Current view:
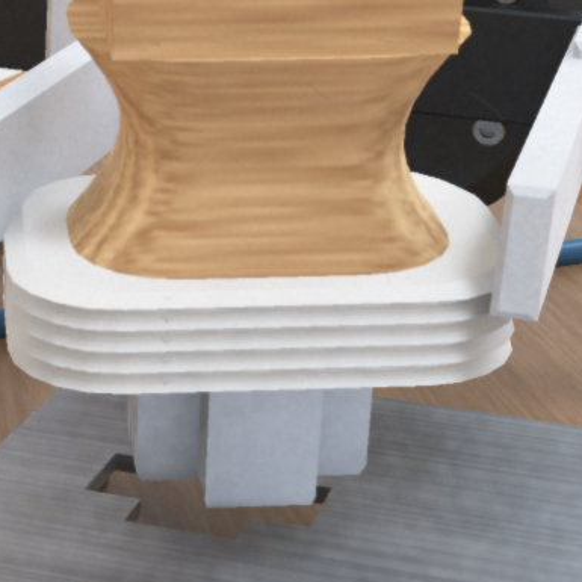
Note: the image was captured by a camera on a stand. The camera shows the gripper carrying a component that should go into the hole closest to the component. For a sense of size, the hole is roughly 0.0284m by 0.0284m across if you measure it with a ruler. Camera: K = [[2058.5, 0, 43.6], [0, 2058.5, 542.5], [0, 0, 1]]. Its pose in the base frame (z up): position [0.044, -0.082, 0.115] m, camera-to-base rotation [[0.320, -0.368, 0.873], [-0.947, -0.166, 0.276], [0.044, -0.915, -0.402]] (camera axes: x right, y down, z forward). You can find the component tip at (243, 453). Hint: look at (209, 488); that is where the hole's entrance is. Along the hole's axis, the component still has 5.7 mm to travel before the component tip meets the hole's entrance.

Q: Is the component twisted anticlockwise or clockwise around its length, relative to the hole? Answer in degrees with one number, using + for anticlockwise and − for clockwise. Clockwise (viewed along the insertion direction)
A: +21.8
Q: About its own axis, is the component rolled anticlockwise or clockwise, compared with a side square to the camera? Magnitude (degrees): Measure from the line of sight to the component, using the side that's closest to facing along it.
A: 9.1 deg anticlockwise
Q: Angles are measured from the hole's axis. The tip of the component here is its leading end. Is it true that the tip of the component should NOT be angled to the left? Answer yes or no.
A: no
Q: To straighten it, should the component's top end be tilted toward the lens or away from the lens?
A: Away from the lens, 6.9 degrees.
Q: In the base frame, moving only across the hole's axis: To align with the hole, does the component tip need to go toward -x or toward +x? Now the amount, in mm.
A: 0.8 mm +x
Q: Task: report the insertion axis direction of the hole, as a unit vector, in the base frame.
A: [0.00, 0.00, -1.00]
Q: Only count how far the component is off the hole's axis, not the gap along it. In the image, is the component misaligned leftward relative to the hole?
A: No
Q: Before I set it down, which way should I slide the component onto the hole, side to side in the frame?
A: Left
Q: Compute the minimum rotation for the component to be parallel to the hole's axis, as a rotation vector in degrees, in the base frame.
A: [0, 7, 0]
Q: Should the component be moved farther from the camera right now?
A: Yes
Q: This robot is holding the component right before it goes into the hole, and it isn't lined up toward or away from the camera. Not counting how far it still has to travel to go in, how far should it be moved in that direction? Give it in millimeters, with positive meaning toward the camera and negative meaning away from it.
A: -1.7 mm
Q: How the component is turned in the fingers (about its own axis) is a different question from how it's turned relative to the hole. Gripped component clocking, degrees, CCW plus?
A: +20.9°
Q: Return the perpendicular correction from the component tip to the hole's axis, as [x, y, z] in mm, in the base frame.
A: [0.8, 4.2, 0.0]
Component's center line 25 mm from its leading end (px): (253, 264)
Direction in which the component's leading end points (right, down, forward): [0.00, 0.86, 0.51]
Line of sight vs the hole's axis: 68.1 deg
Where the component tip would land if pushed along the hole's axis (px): (239, 496)
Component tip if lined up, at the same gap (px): (212, 446)
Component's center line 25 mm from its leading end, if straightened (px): (261, 256)
